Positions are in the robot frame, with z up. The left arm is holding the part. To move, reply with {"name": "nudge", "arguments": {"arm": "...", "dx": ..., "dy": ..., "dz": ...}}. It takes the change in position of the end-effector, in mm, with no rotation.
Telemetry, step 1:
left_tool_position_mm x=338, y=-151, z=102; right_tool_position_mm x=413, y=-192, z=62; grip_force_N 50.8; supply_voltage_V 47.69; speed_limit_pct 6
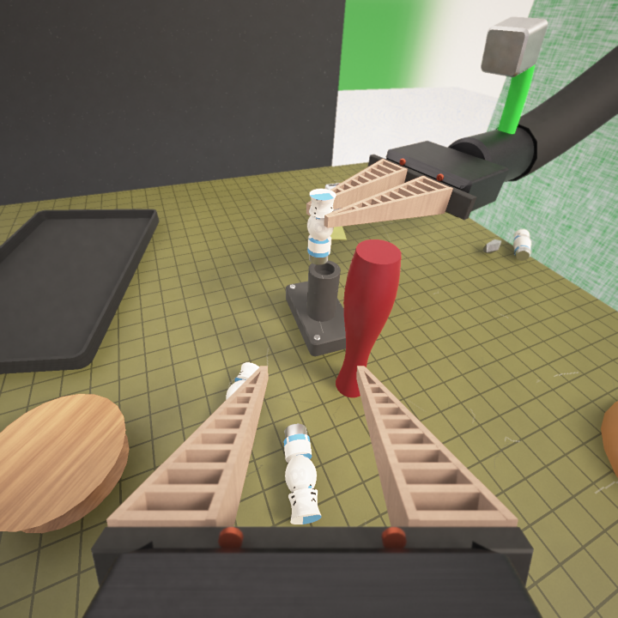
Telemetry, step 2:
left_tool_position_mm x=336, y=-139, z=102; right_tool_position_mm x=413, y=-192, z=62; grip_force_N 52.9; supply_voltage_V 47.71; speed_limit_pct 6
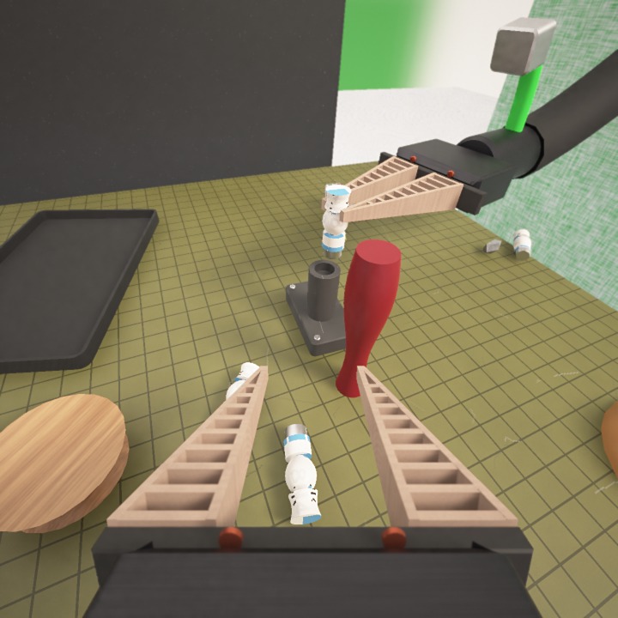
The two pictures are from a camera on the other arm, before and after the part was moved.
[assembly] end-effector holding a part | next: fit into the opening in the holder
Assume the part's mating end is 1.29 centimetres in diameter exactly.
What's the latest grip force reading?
52.9 N
